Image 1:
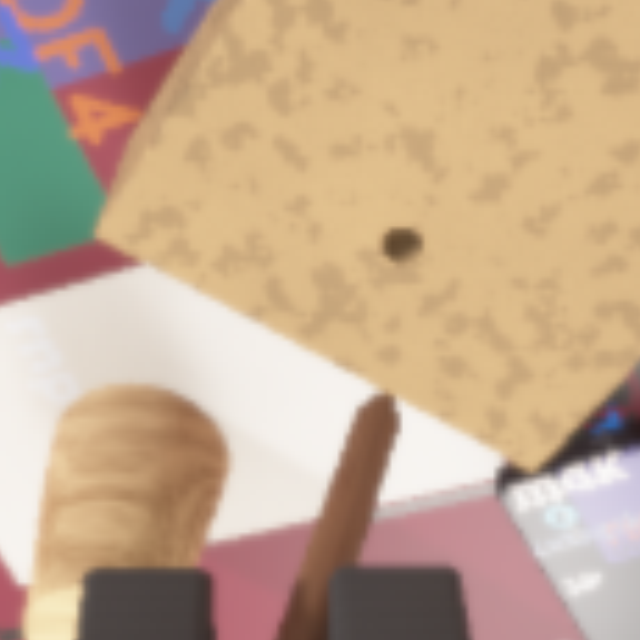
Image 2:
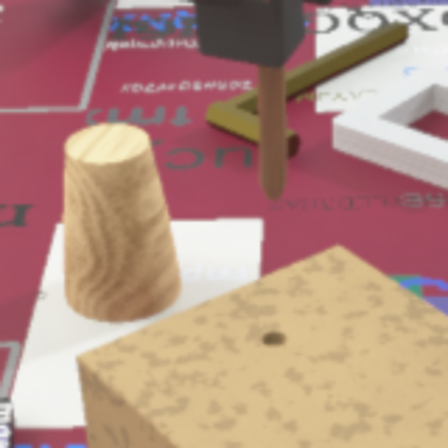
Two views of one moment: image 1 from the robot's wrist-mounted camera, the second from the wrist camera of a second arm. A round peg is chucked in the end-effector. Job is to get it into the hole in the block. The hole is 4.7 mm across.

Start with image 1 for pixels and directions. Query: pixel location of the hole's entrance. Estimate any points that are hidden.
[401, 245]
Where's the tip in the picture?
[384, 401]
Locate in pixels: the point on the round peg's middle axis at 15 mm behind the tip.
[346, 513]
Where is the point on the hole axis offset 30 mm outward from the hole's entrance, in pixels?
[389, 420]
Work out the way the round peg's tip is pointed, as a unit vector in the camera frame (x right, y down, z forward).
[0.28, -0.59, 0.76]
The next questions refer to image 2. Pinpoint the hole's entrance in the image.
[274, 338]
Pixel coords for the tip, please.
[273, 197]
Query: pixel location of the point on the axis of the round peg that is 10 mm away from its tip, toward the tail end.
[272, 138]
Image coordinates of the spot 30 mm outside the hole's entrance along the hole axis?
[268, 187]
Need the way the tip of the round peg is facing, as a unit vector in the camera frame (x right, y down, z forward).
[0.03, 0.86, 0.51]
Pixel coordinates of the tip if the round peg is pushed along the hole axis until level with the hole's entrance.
[278, 337]
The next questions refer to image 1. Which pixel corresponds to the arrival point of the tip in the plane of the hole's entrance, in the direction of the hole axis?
[396, 240]
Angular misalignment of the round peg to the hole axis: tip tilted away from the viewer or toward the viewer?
Toward
